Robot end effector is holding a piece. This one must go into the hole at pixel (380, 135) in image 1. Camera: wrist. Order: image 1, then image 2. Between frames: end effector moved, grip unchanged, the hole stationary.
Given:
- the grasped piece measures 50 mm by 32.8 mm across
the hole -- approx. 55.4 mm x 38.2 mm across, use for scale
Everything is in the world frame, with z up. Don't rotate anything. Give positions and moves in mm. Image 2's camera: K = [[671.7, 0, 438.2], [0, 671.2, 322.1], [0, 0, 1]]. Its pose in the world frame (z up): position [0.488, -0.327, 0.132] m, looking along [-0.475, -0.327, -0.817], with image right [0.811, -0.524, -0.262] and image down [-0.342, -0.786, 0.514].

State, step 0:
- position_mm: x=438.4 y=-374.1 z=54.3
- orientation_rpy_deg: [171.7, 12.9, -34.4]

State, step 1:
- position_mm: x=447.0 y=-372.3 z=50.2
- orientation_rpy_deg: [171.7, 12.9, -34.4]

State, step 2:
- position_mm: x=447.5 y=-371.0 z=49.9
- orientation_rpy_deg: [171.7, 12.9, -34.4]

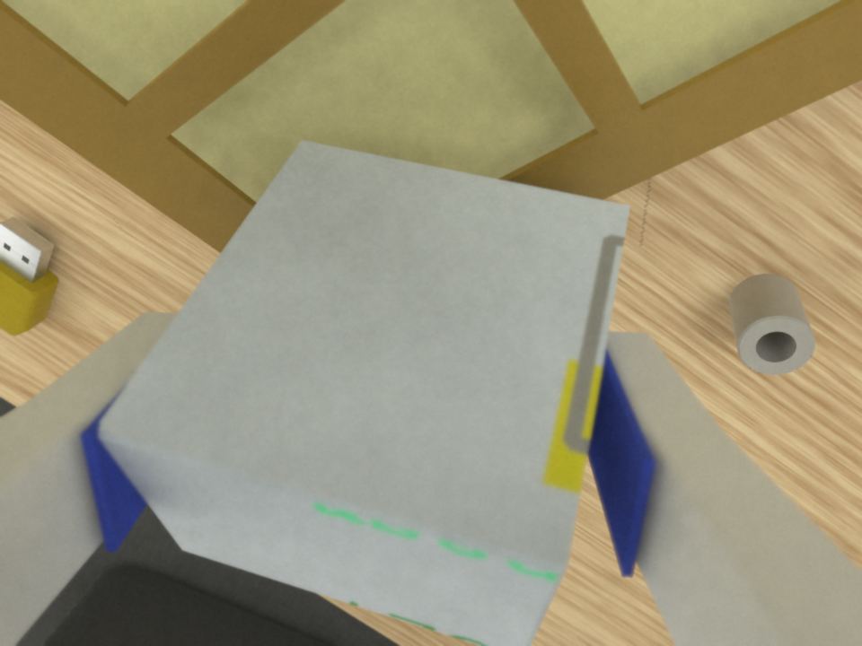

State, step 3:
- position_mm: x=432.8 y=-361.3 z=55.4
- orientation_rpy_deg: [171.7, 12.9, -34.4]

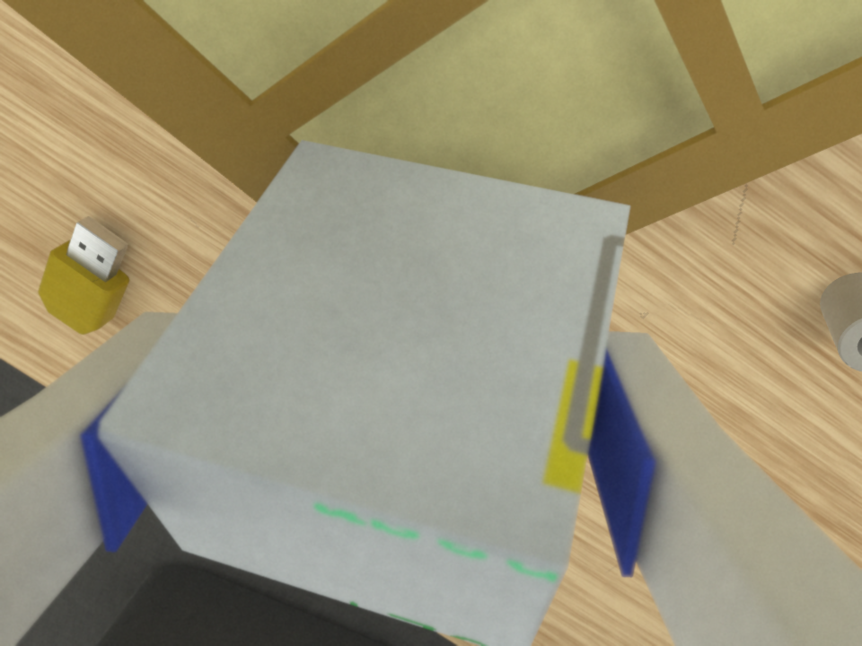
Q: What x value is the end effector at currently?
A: 432.8 mm
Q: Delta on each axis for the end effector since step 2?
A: x=-14.7 y=9.7 z=5.5
